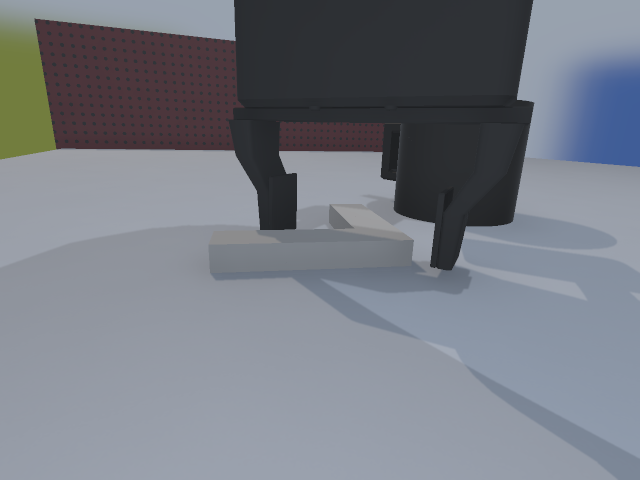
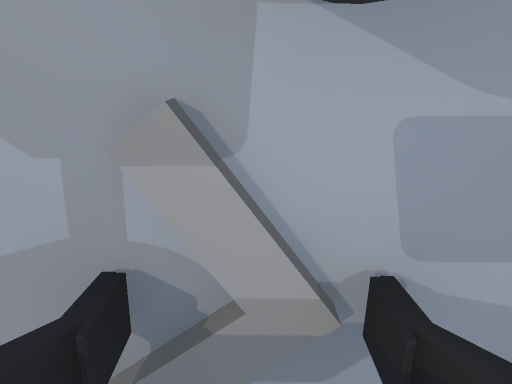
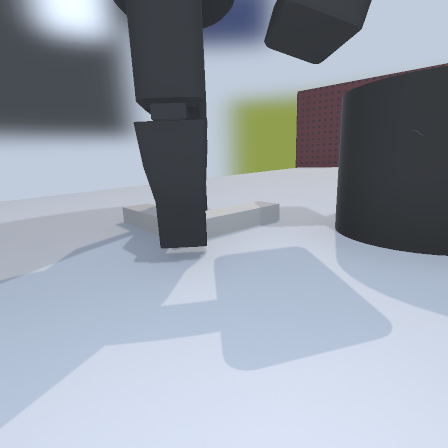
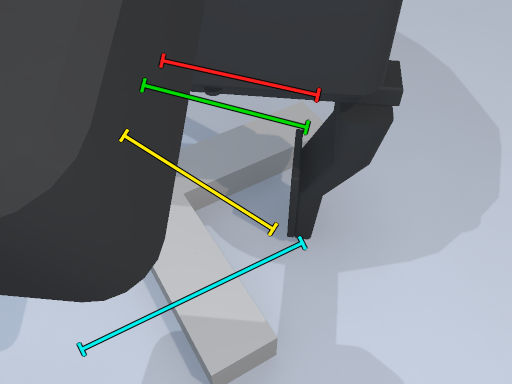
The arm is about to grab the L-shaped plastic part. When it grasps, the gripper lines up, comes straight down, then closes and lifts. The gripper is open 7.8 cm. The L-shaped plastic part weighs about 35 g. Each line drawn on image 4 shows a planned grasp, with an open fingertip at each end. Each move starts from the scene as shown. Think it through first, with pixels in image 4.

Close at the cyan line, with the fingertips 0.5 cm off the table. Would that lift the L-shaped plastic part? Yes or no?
Open fingertips: [81, 349] and [302, 242]
Way in: clear.
The fingers overlap it by 0.7 cm from their tips.
Width at the pads: 2.1 cm
Once gripped, the pads press on it head-on.
Weight: about 35 g
Center of mass: [214, 208], 3.4 cm horizontally from the middle of where it's gripped
The pads can hold that.
Answer: Yes

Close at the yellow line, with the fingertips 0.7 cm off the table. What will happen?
Open fingertips: [124, 135] and [273, 229]
Way in: clear.
The fingers overlap it by 0.5 cm from their tips.
Width at the pads: 3.0 cm
Once gripped, the pads press on it about 5° from head-on.
Weight: about 35 g
Center of mass: [214, 208], 1.7 cm horizontally from the middle of where it's gripped
The pads can hold that.
Answer: It's held firmly, and lifts cleanly.
